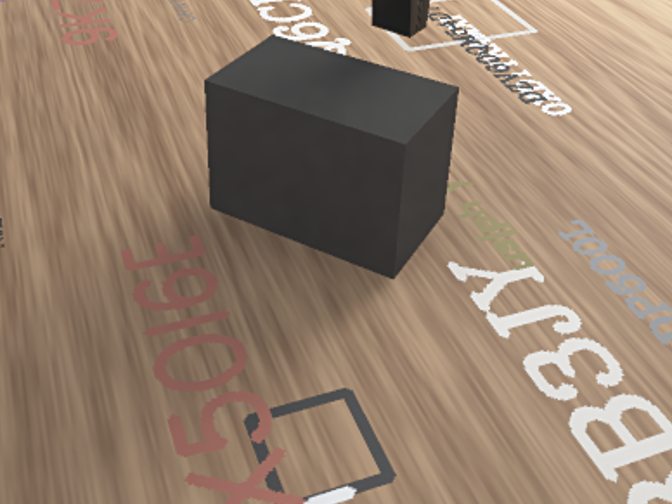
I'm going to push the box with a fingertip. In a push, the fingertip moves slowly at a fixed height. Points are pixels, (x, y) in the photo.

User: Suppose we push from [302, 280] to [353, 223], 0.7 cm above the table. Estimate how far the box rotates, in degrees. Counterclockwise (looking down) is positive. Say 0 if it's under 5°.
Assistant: 31
